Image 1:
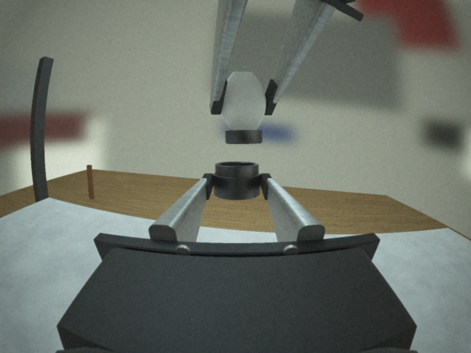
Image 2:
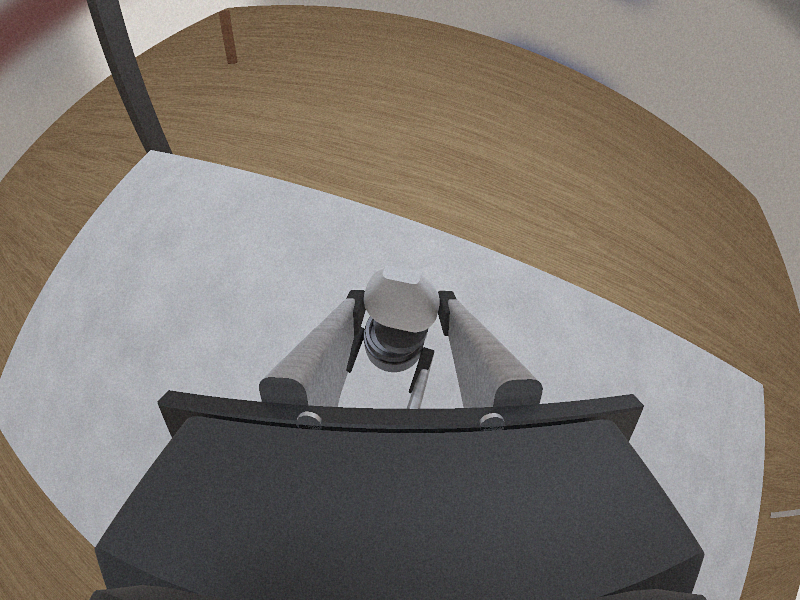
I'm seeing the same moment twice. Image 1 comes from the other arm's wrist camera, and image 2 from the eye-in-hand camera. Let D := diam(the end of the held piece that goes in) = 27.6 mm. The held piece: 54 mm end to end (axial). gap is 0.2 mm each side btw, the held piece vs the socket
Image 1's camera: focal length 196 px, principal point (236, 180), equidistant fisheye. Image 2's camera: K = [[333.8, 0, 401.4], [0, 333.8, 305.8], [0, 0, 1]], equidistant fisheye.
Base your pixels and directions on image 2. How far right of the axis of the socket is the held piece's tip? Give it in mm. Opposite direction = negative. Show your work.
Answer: Tip at (401, 329), socket at (394, 330)
Gap along the axis ≈ 16.0 mm
Pushed straight in, it lands at (400, 340)
Its miss has a component of 6.5 px right
Scale that way ≈ 1.75 px/mm
Offset = 6.5 / 1.75 = 3.7 mm
So: 3.7

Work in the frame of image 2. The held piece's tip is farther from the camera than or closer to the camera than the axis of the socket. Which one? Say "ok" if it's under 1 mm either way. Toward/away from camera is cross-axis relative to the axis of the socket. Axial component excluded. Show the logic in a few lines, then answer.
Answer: Image 2: tip at (401, 329), socket at (394, 330)
Image 1: tip at (244, 143), socket at (236, 163)
Let g be the gap along the axis, d the offset away from image 2's camera, and s the offset to the right in image 2
s ≈ 3.7 mm
In image 2 it looks 0.5 mm out along the axis: 0.4 g + 0.92 d - 0.02 s = 0.5
In image 1 it looks 15.3 mm out along the axis: 0.99 g + 0.12 d + 0.03 s = 15.3
Solving: g = 16.1 mm, d = -6.4 mm
So: closer

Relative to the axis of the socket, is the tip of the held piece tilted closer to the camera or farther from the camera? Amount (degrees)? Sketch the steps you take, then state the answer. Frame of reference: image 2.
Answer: If it were straight, the held piece would be seen about 24° from end-on
It's seen about 23° from end-on
Its rear end leans 24 - 23 = 1° closer to the camera, so its tip points farther from the camera
So: farther, 1°

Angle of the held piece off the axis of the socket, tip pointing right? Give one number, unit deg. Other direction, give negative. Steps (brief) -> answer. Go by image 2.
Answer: Tip at (401, 329)
50 mm back along its center line: (401, 280)
If it were straight, that would be at (405, 277)
The difference has a component of 3.8 px left
At about 2.57 px/mm, that's 3.8 / 2.57 = 1.5 mm
Its rear end leans asin(1.5 / 50) = 2° that way, so its tip points right
So: 2

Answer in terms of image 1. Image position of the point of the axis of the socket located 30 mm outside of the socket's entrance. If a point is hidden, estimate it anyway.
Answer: (236, 125)

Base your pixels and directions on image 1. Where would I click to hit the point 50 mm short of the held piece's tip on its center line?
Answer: (242, 77)

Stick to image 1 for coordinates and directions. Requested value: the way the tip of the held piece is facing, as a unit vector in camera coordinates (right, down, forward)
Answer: [0.02, 0.97, 0.23]

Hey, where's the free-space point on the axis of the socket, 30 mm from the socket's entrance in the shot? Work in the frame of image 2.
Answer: (395, 305)

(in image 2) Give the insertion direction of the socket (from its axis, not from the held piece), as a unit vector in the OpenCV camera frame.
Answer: [-0.04, 0.46, 0.89]

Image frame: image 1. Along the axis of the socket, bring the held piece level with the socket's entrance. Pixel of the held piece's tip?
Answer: (243, 164)
